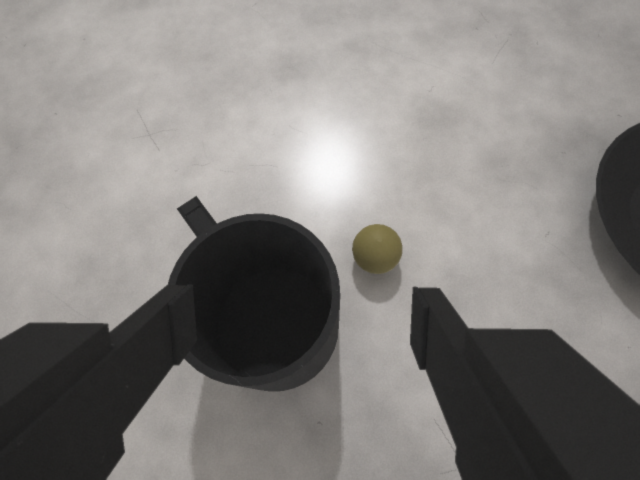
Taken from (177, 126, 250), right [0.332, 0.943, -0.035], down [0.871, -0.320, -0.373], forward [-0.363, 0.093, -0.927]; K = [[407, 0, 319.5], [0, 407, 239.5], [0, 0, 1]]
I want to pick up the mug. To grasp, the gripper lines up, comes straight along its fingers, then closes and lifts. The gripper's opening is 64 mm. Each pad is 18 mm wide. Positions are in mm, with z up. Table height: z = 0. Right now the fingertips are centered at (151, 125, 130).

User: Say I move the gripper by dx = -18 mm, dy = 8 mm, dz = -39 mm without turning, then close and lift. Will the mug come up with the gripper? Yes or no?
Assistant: No

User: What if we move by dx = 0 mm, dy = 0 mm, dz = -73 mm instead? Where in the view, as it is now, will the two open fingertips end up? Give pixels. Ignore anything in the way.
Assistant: (245, 345) and (383, 347)

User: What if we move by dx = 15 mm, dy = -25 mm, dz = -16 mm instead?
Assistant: (146, 394) and (349, 399)

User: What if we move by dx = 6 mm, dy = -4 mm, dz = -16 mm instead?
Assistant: (202, 345) and (398, 348)

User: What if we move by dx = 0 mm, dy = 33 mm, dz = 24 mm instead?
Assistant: (293, 248) and (552, 250)
